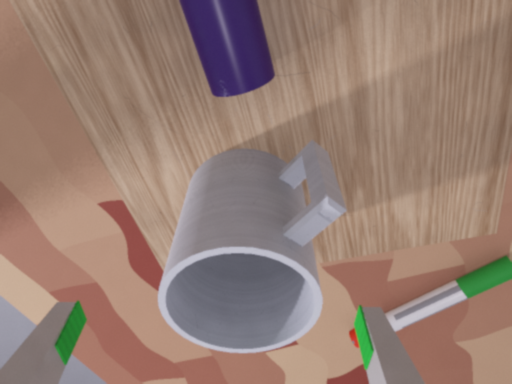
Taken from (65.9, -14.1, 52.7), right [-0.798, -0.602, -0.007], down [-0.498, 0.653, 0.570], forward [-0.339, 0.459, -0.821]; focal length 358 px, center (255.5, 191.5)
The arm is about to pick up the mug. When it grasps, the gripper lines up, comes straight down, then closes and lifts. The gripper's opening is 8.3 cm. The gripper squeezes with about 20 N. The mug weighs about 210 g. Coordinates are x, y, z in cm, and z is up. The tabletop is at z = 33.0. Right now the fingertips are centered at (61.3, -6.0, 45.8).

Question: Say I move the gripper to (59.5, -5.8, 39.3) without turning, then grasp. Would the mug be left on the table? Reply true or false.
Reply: false
